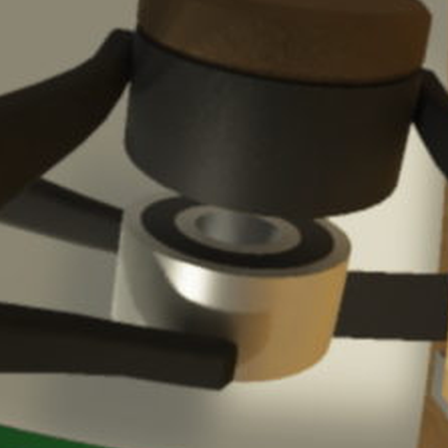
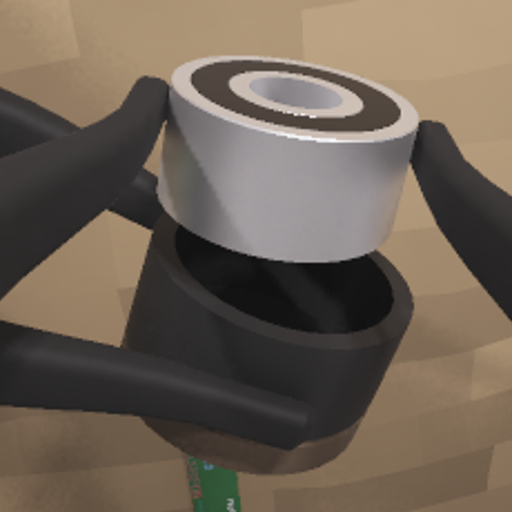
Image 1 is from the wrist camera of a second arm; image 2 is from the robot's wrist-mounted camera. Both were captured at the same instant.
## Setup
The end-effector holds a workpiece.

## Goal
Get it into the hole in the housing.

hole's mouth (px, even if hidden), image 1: [262, 153]
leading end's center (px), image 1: [238, 227]
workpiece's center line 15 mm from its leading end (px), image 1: [226, 295]
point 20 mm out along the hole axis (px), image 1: [247, 241]
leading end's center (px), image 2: [276, 201]
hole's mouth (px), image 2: [286, 263]
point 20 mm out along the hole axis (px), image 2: [318, 174]
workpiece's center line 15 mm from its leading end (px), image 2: [290, 126]
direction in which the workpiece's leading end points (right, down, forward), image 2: [-0.14, 0.95, 0.28]
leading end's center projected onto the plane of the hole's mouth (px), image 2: [254, 262]
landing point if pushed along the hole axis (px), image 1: [248, 164]

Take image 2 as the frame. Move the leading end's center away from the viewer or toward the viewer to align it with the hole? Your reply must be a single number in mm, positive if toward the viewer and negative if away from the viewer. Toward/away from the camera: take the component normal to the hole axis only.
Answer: -4

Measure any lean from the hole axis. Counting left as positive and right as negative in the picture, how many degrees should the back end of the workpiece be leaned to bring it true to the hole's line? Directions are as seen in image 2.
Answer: -7°

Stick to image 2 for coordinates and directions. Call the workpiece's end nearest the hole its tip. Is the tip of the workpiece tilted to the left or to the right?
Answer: The tip is tilted to the right.

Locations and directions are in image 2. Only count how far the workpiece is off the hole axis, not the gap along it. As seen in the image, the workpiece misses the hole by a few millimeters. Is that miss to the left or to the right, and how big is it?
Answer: To the left, 6 mm

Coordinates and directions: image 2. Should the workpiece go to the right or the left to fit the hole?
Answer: It should go to the right.

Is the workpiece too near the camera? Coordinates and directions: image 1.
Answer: Yes

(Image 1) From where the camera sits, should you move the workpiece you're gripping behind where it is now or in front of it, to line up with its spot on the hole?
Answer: Behind

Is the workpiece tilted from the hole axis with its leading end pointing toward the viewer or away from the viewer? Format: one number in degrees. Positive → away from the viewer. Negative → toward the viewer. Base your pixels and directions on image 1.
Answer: +7

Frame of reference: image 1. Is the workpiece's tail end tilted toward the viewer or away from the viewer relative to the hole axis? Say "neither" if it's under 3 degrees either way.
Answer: toward
